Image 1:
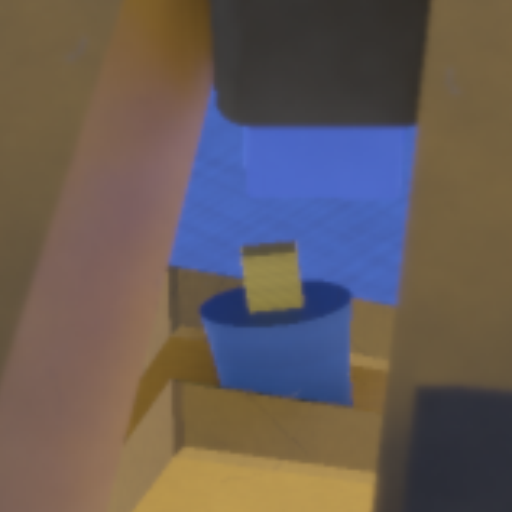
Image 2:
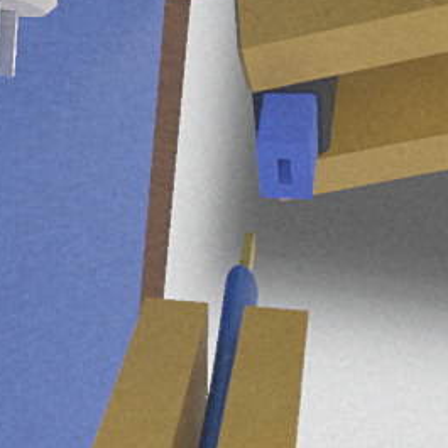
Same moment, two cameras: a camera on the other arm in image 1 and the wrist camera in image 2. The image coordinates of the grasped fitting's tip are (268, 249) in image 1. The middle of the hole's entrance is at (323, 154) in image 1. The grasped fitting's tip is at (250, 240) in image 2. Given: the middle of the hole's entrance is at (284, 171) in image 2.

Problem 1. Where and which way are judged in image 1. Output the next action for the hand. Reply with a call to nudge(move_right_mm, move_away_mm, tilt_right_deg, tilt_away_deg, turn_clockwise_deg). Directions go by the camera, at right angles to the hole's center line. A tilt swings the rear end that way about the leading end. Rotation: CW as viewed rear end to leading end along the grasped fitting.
nudge(3.4, -2.3, -3, -1, -5)
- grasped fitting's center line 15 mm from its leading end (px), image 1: (283, 362)
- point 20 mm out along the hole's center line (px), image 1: (320, 332)
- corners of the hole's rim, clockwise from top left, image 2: (277, 158), (290, 158), (292, 184), (279, 184)
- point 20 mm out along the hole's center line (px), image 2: (265, 310)
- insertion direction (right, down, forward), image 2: [0.12, -0.89, 0.44]
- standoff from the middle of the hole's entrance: 13.3 mm
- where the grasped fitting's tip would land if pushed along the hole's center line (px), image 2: (263, 149)
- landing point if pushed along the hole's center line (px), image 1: (265, 124)
